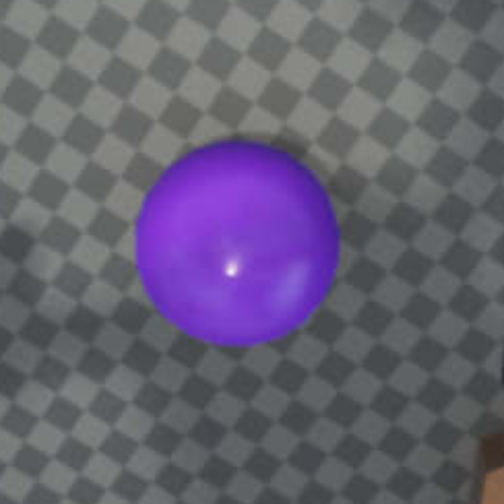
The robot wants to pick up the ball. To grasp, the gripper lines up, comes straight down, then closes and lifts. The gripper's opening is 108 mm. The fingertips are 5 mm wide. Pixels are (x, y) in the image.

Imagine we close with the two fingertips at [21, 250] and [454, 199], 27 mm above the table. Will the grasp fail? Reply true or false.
false
